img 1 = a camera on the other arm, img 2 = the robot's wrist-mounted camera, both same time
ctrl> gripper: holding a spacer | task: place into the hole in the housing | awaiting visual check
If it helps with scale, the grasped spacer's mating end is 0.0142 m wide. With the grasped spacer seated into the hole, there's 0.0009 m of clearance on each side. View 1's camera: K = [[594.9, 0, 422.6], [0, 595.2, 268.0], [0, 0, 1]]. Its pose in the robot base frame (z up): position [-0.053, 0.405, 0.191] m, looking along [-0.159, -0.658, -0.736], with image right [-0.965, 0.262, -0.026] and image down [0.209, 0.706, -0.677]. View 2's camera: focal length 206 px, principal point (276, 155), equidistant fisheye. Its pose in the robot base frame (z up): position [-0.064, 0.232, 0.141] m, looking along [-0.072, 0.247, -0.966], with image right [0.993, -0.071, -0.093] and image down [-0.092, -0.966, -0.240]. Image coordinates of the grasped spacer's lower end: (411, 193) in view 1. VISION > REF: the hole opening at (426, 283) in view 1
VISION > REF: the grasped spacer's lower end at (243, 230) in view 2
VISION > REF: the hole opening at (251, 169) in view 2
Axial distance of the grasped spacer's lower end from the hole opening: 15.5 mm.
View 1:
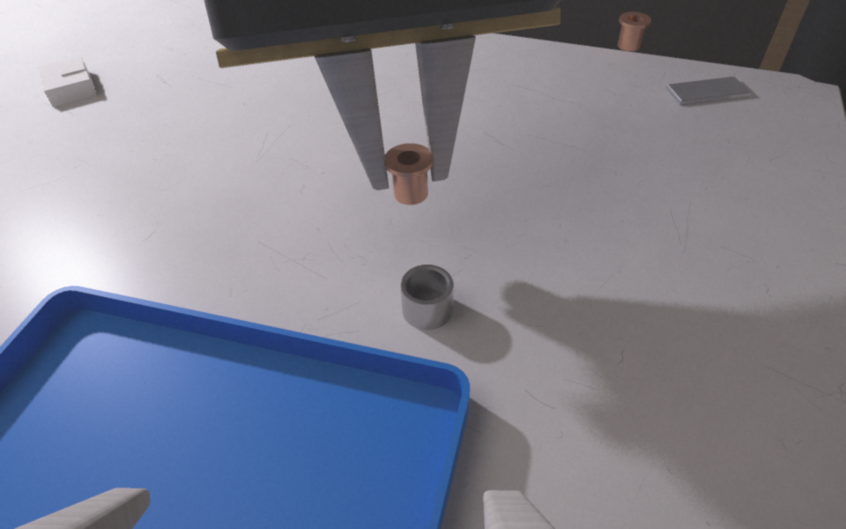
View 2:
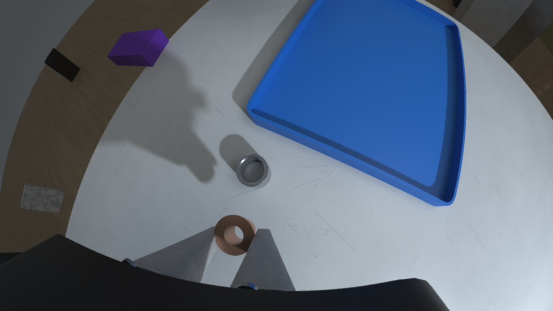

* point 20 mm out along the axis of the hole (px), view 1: (425, 247)
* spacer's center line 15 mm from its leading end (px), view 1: (409, 164)
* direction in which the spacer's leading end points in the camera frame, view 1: [0.04, 0.68, 0.73]
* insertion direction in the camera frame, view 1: [0.03, 0.68, 0.74]
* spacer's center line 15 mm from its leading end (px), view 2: (235, 234)
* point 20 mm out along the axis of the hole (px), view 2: (243, 163)
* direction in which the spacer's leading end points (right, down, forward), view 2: [0.08, 0.23, 0.97]
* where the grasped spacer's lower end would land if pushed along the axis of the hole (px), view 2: (249, 228)
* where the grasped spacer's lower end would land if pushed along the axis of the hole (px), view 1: (412, 221)
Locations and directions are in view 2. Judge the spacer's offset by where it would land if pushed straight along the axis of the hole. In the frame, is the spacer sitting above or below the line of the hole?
Below
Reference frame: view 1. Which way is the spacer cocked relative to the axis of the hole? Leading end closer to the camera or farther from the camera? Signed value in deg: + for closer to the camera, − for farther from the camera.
0
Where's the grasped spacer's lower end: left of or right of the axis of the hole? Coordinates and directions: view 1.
left
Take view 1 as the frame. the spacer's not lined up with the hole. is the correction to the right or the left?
to the right
